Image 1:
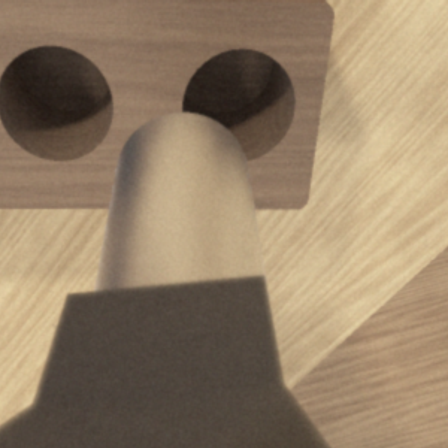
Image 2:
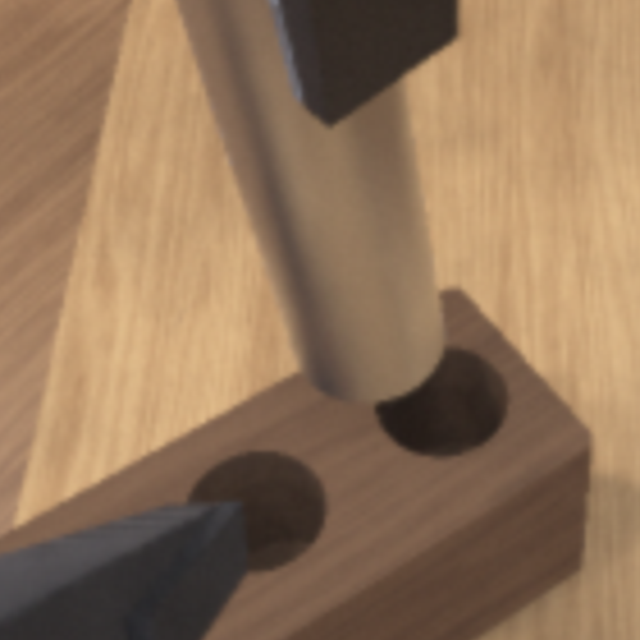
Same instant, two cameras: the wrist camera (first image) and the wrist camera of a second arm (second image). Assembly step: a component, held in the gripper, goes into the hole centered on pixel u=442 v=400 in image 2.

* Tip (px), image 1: (182, 178)
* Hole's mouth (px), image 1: (238, 108)
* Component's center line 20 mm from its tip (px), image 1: (182, 224)
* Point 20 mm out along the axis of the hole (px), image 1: (248, 139)
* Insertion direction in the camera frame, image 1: [-0.05, -0.61, 0.79]
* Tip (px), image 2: (369, 338)
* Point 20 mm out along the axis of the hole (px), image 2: (436, 339)
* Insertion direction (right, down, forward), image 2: [-0.05, 0.50, 0.87]
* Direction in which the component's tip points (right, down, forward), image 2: [-0.01, 0.47, 0.88]
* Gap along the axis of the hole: 34 mm
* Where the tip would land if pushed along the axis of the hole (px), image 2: (386, 446)
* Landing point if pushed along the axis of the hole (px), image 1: (175, 118)
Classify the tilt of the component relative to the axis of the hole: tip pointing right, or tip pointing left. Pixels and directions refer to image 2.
Right
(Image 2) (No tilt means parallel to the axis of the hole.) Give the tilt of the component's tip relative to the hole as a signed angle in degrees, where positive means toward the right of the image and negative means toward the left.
+3°
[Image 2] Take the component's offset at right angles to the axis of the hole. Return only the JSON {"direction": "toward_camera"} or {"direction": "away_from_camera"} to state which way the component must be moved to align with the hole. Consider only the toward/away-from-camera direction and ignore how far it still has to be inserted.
{"direction": "away_from_camera"}
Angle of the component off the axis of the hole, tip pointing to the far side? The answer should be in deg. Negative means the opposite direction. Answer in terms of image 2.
2
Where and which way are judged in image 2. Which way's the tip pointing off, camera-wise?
Away from the camera.
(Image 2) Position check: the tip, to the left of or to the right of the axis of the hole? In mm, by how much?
12 mm left
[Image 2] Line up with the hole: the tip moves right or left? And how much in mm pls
12 mm right
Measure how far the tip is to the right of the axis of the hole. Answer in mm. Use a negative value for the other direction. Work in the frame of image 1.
-15
